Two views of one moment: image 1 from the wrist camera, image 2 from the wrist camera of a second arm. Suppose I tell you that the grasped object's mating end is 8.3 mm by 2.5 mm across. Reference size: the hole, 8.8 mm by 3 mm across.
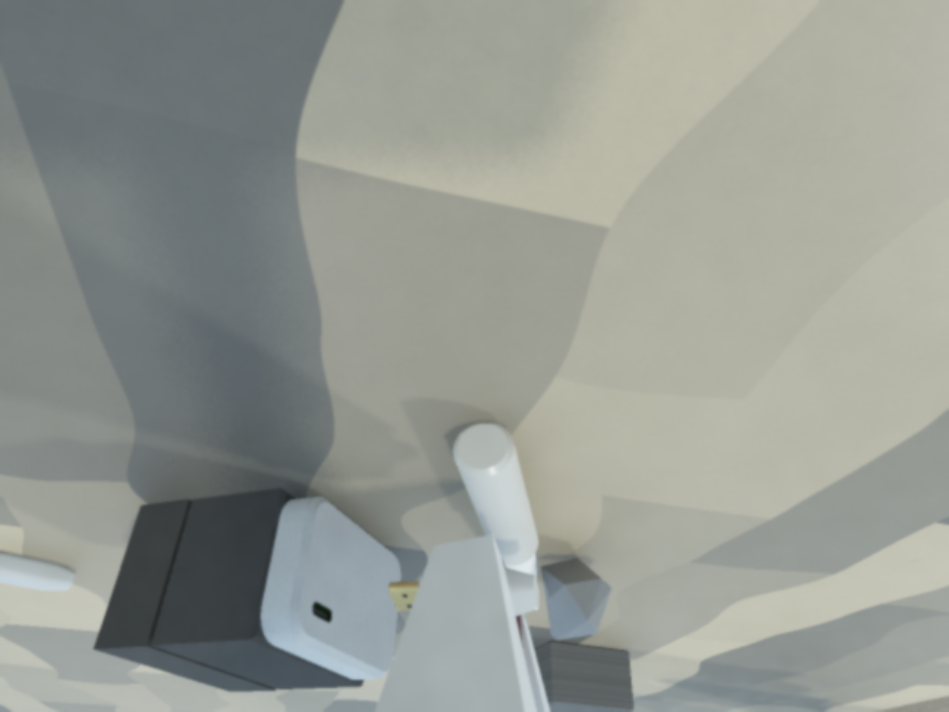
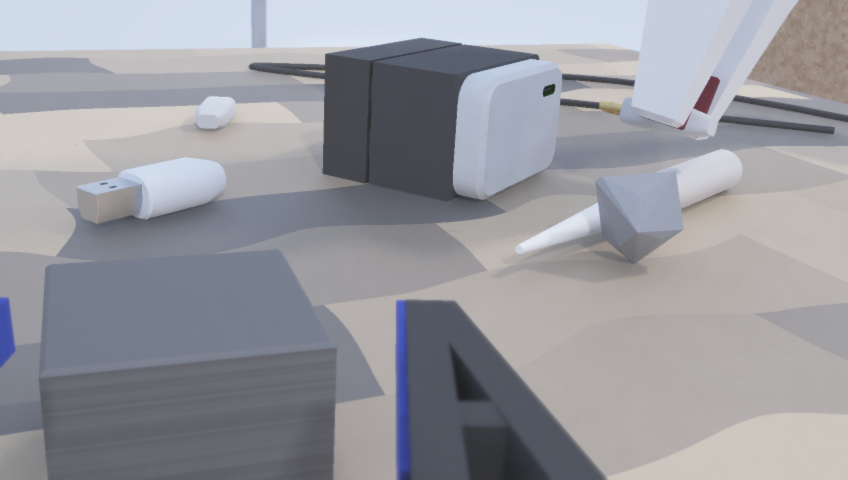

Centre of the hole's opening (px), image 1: [322, 612]
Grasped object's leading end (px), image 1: [393, 596]
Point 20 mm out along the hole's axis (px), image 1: [406, 606]
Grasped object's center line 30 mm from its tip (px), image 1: [532, 591]
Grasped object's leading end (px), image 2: [604, 106]
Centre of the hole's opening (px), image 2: [549, 90]
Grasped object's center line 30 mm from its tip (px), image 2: [709, 126]
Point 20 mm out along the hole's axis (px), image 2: [616, 100]
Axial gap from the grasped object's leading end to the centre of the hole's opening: 16.9 mm
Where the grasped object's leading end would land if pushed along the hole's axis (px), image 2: [548, 97]
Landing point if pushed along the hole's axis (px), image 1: [323, 601]
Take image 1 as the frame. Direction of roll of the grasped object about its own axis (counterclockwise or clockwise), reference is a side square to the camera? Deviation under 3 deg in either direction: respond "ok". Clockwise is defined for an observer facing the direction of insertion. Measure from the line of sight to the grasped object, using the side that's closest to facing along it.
Clockwise
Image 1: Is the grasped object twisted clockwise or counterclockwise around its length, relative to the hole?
Clockwise
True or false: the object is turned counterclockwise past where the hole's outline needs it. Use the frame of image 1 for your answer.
False
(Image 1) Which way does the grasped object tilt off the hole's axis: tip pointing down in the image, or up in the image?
Up
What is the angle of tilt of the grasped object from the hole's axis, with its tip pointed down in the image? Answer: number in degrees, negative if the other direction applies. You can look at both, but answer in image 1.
-1.9
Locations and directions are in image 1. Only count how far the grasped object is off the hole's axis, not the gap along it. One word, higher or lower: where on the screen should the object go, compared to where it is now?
lower
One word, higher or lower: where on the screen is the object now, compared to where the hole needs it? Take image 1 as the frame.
higher
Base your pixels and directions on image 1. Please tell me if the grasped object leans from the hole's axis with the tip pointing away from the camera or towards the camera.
Towards
